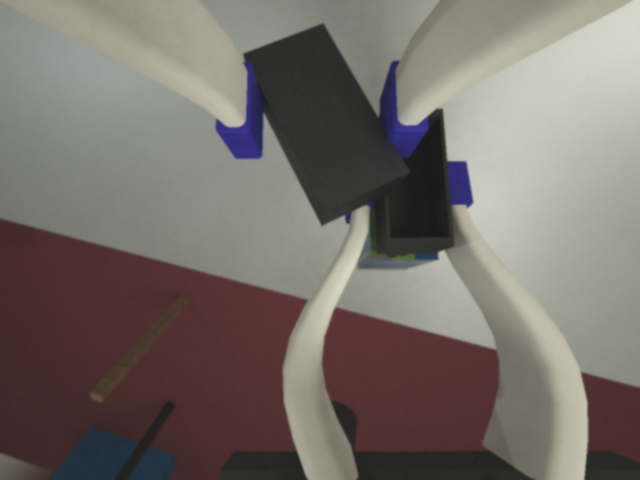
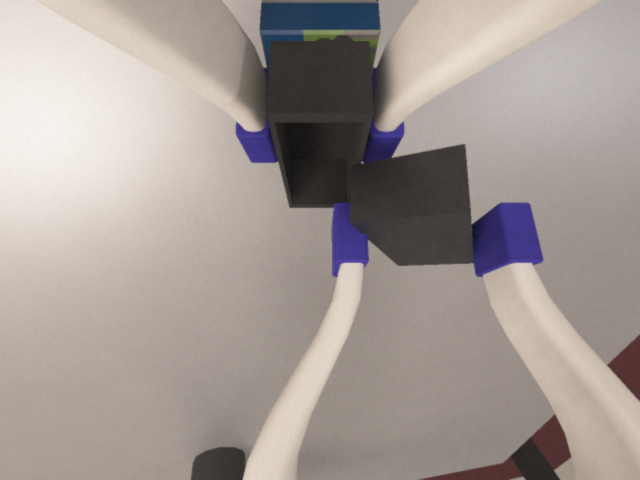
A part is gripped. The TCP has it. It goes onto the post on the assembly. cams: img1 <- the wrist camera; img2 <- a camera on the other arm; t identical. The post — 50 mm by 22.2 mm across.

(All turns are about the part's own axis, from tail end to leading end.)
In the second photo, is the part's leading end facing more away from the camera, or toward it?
Away
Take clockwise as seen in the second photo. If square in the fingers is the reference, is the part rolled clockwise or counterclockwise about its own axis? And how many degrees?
Counterclockwise, 26 degrees
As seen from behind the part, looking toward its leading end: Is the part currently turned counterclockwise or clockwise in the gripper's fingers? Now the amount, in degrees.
Counterclockwise, 26 degrees
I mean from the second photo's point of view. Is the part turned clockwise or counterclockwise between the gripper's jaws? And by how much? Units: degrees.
Counterclockwise, 26 degrees
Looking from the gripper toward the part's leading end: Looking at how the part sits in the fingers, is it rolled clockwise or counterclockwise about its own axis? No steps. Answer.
Counterclockwise
